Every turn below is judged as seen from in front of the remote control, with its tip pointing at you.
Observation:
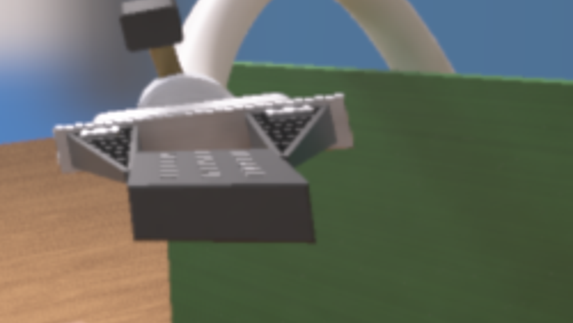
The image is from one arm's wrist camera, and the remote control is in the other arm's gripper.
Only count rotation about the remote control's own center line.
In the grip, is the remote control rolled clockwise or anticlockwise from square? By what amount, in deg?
4 degrees clockwise
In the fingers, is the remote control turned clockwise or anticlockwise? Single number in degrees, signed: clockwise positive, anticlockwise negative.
4
